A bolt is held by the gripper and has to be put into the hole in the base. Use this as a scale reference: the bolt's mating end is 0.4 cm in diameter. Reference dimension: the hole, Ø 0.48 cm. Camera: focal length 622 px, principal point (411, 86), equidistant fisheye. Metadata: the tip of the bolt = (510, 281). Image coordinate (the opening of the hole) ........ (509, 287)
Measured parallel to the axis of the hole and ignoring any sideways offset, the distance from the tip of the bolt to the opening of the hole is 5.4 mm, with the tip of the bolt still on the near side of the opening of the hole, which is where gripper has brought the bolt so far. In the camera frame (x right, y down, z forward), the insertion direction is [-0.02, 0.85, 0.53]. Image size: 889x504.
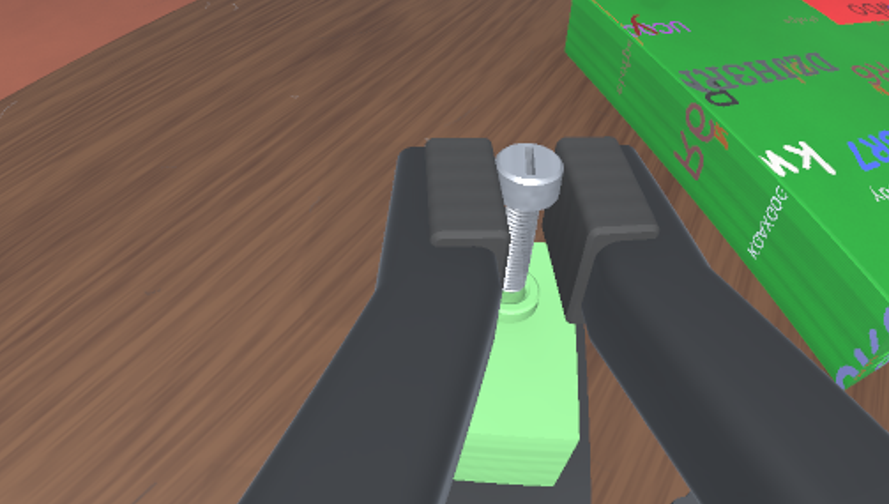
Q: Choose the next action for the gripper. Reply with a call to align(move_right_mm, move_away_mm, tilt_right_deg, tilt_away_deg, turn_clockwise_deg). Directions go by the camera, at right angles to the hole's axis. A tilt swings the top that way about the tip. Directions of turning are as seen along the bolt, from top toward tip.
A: align(0.0, 3.6, 1, -3, 0)
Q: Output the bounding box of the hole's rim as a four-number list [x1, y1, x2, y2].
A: [492, 274, 526, 301]
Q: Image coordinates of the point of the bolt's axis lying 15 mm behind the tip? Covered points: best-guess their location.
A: (525, 191)
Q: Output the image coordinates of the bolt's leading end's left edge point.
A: (495, 279)
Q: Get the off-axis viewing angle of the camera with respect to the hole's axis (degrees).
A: 40°
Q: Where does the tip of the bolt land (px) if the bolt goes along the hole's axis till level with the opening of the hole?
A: (505, 307)
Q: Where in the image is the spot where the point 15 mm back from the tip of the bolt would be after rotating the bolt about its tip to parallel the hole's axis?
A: (526, 195)
